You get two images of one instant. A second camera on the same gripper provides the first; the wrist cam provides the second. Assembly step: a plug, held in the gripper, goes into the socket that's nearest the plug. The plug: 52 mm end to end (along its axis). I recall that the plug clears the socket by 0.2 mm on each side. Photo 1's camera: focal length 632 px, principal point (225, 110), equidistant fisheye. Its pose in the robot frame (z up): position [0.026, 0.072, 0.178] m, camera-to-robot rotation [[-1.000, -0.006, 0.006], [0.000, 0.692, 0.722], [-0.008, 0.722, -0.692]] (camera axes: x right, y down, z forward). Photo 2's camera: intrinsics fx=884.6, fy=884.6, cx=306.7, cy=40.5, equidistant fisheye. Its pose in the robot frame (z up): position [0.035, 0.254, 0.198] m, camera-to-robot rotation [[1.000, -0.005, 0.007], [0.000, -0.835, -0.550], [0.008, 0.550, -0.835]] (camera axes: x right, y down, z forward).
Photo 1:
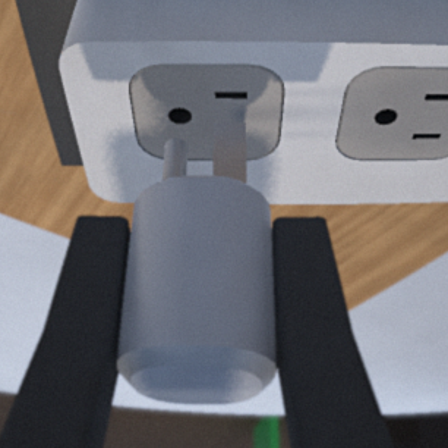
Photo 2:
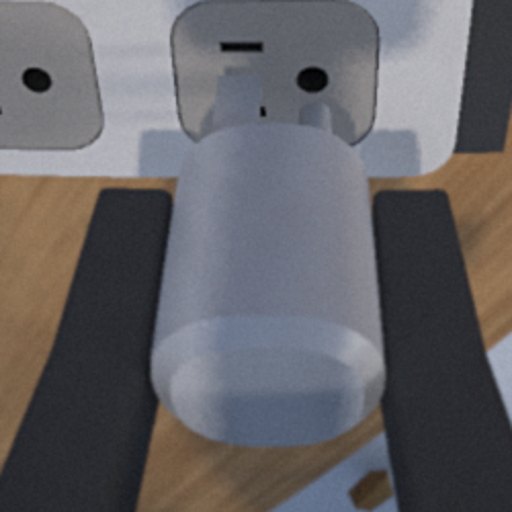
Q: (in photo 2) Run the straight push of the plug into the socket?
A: Yes. It's lined up and straight, so push it straight in.

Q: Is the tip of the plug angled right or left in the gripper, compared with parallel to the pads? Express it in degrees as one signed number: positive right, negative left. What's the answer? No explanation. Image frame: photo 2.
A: -0.5
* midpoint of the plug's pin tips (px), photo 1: (205, 144)
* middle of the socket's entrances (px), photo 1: (207, 116)
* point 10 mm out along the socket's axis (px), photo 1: (205, 151)
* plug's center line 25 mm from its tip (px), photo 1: (201, 248)
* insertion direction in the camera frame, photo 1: [0.01, -0.72, 0.69]
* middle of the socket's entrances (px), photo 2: (275, 80)
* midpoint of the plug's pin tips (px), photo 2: (275, 112)
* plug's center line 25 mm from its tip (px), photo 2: (272, 230)
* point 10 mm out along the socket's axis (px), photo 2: (274, 119)
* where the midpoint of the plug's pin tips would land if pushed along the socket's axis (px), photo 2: (276, 80)
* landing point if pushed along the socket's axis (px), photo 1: (206, 115)
